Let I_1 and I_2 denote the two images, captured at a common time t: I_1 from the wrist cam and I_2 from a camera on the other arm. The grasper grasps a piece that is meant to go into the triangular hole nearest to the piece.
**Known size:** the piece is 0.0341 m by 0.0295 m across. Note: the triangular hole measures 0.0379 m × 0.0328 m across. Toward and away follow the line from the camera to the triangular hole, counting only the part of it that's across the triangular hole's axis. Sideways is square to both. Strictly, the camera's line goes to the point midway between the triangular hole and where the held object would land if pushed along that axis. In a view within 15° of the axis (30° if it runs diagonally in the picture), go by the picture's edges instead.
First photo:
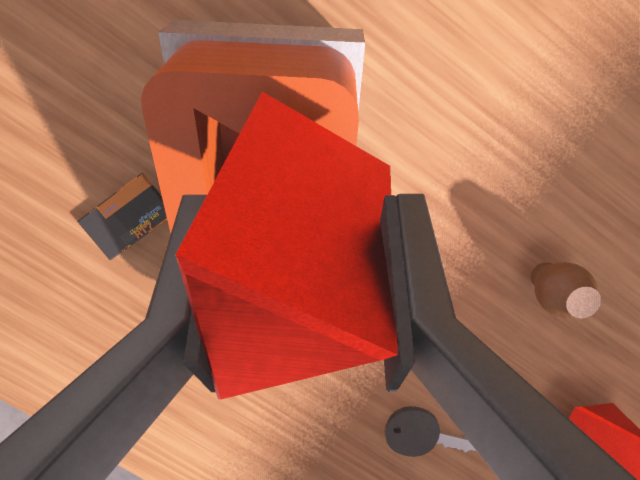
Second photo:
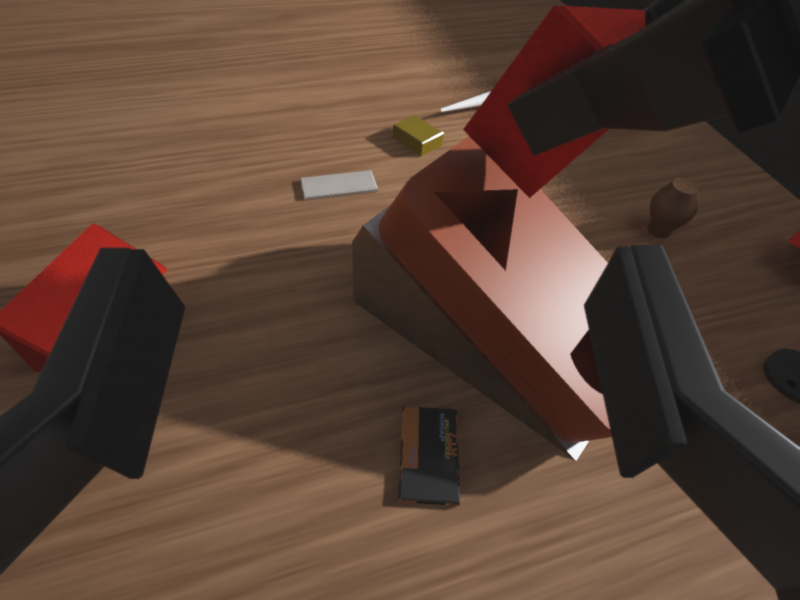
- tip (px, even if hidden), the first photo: (309, 159)
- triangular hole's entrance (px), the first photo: (242, 174)
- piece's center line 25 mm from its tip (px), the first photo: (294, 221)
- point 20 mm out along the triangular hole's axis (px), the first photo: (228, 217)
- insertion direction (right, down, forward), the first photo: [0.03, -0.64, 0.77]
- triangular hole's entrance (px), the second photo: (486, 216)
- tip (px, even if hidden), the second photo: (509, 152)
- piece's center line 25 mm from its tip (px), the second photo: (549, 108)
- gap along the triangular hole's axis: 10.9 mm
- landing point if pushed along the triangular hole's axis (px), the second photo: (493, 169)
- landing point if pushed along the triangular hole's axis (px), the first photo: (311, 138)

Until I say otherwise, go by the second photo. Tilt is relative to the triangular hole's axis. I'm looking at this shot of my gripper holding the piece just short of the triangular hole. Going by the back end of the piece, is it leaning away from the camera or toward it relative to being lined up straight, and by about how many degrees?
Toward the camera, 4.0°

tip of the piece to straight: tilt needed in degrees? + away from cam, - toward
-4.0°

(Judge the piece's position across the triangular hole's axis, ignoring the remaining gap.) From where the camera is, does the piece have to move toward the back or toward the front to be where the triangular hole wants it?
front

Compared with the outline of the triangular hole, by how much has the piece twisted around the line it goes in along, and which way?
Anticlockwise, 2.6°.

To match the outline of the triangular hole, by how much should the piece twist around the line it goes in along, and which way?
Clockwise, 2.6°.

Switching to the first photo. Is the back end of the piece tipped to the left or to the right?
left

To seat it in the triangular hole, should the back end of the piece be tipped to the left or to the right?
right
